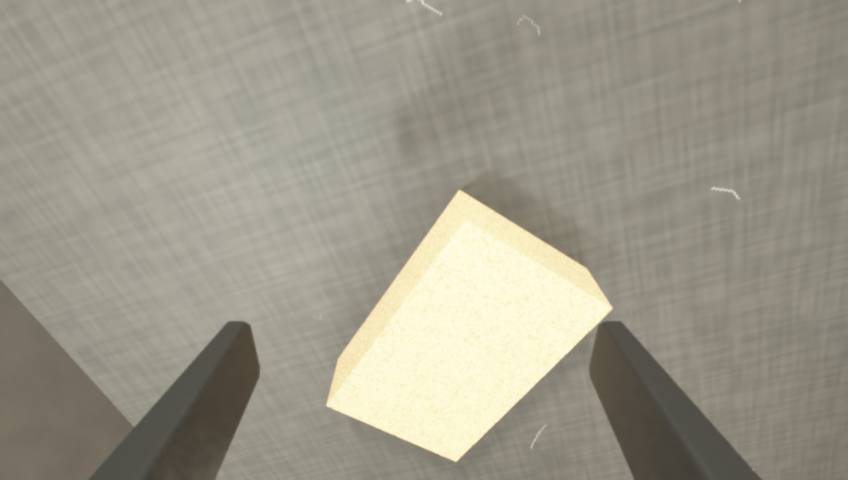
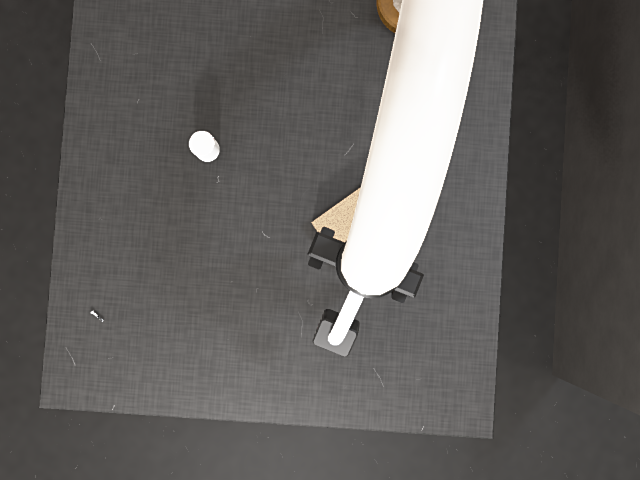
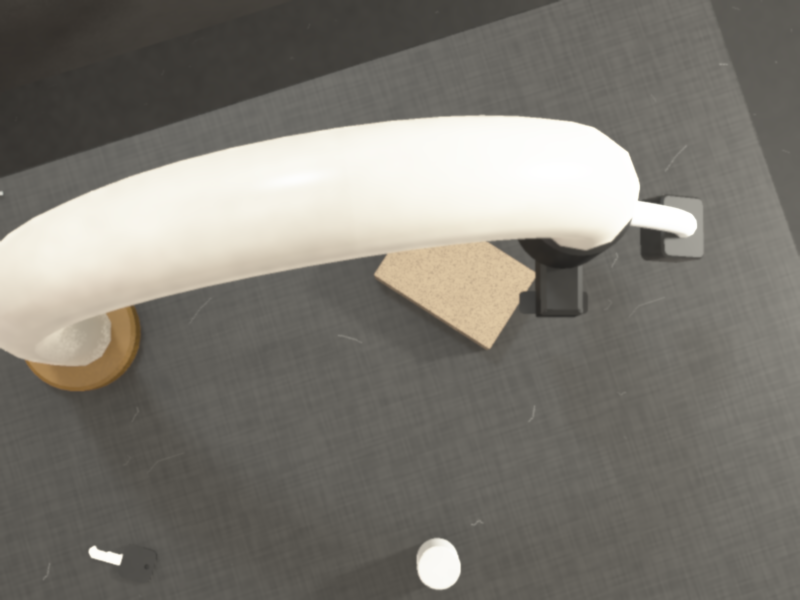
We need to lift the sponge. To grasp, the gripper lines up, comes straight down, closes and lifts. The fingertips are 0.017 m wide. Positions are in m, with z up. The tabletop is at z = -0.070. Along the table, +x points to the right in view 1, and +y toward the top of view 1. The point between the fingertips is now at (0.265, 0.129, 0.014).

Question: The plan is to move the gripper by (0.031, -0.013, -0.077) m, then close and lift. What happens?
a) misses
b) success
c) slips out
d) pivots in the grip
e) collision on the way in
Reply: c

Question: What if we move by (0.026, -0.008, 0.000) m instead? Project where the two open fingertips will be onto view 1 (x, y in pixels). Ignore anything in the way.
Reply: (372, 371) and (698, 371)
